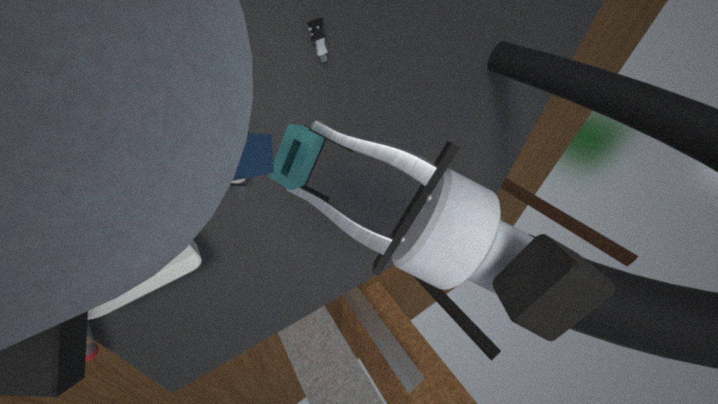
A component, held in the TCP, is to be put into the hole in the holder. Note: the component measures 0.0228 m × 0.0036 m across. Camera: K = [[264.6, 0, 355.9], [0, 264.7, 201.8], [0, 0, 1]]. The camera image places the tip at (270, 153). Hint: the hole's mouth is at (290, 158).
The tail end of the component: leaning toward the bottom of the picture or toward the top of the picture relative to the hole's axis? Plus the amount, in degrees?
Up, 1°
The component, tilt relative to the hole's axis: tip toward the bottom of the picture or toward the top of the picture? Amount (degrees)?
Down, 1°
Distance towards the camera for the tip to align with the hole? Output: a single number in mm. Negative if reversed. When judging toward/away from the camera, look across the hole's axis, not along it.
+5.9
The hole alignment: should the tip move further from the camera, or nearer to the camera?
Nearer
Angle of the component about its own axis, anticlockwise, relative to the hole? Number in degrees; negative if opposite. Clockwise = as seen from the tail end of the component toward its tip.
+26
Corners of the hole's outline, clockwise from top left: (293, 138), (300, 142), (286, 176), (279, 173)
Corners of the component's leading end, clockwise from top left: (266, 134), (272, 134), (273, 172), (268, 172)
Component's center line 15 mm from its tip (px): (254, 155)
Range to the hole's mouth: 17.6 cm
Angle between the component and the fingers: 22°
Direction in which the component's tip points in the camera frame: [0.29, -0.22, 0.93]
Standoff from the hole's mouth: 11.6 mm
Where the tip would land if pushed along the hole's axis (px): (280, 152)
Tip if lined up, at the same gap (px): (280, 159)
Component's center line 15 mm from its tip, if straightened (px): (255, 155)
